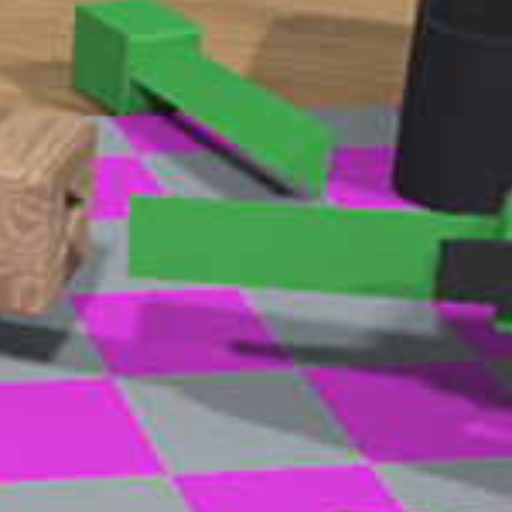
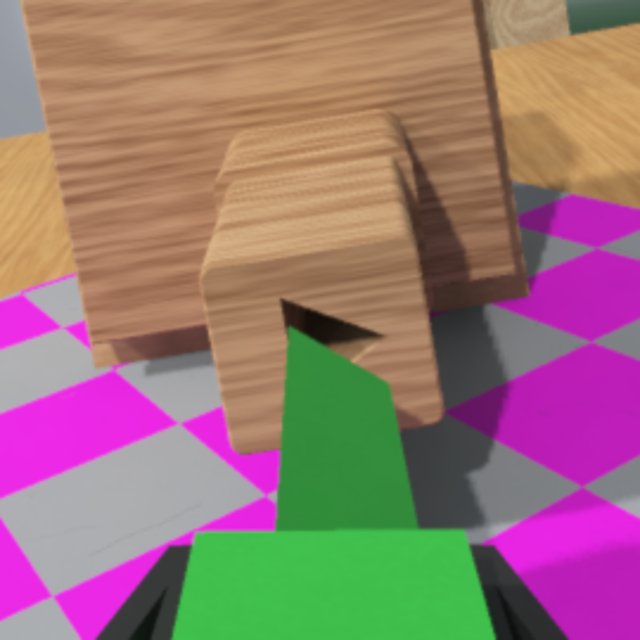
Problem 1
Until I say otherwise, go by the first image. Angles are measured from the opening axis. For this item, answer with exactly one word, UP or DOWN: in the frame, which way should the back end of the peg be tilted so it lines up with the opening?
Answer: DOWN

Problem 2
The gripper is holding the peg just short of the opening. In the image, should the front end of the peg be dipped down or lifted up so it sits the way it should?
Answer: up
